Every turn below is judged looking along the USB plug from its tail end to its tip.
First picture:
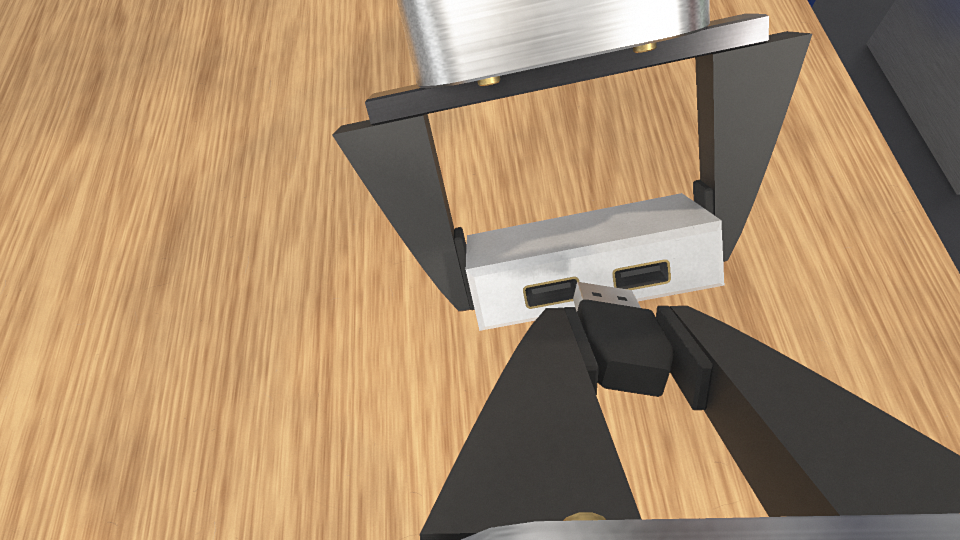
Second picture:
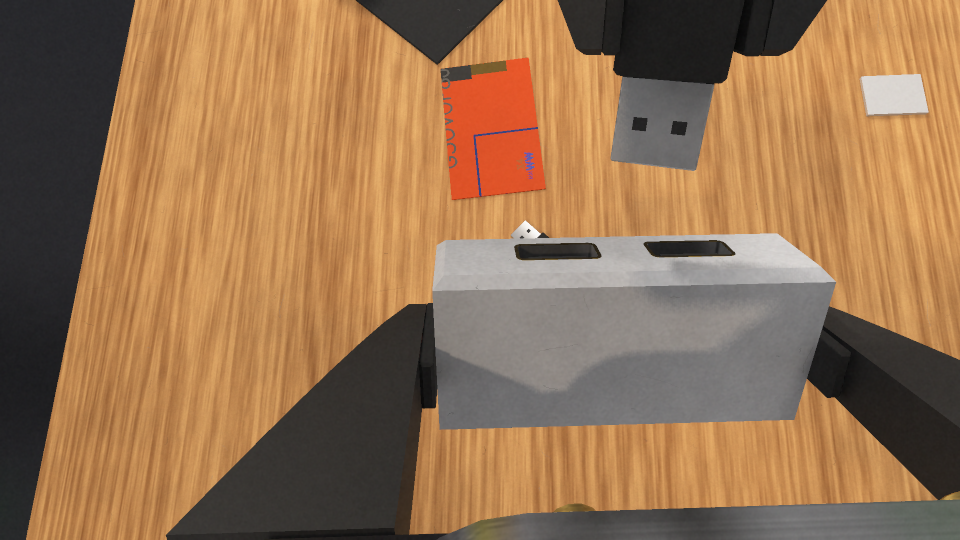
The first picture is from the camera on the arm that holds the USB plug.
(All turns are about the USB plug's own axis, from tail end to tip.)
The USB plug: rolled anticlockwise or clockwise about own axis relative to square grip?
clockwise

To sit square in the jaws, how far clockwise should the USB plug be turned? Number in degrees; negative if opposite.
-9.6
